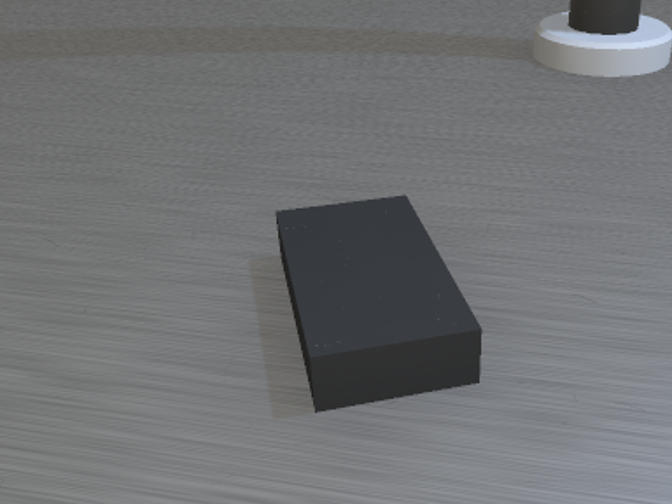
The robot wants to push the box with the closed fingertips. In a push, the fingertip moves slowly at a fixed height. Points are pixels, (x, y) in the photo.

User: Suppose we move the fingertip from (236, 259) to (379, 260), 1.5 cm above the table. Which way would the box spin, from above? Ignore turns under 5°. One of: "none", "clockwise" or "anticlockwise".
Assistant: clockwise
